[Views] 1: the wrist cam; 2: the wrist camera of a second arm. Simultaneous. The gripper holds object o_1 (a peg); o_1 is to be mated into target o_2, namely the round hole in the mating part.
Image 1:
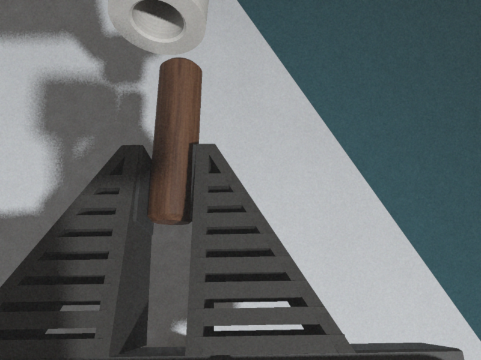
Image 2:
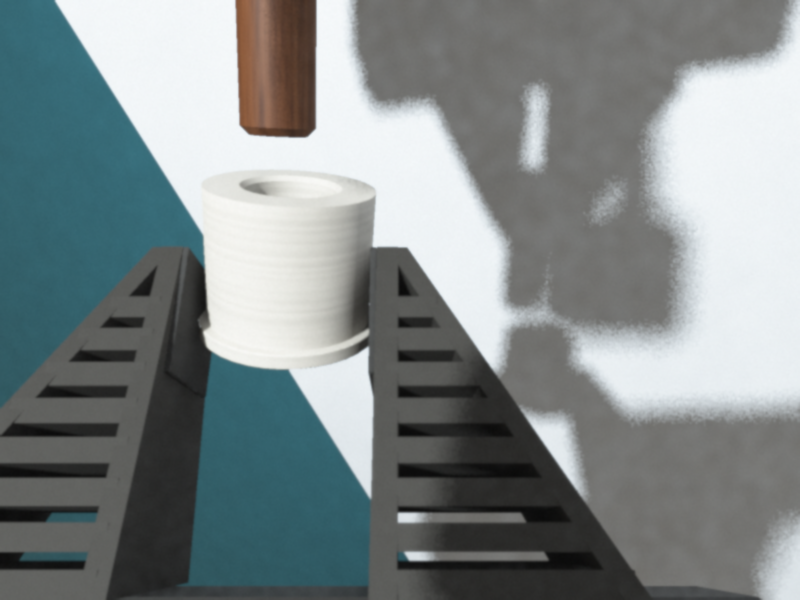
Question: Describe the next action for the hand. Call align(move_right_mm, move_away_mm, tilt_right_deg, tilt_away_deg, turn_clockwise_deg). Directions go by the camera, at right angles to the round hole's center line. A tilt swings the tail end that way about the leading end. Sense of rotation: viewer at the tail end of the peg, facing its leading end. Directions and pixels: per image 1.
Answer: align(-8.4, -9.5, -3, -4, 0)
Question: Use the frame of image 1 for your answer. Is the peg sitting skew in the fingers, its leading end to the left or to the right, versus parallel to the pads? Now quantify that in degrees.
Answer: right, 1.8°
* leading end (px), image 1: (181, 67)
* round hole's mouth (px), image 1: (158, 22)
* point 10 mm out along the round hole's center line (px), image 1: (153, 51)
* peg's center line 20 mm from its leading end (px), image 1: (177, 127)
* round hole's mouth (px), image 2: (291, 185)
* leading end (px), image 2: (278, 136)
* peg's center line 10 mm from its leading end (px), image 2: (277, 73)
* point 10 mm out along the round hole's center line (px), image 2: (291, 118)
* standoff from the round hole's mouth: 5.7 mm
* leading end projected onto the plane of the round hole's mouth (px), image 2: (278, 169)
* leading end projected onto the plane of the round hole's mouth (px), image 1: (183, 51)
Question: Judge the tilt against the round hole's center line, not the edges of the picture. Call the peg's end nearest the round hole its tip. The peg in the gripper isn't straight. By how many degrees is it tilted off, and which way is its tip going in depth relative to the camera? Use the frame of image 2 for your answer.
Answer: 5.2°, tip toward the camera
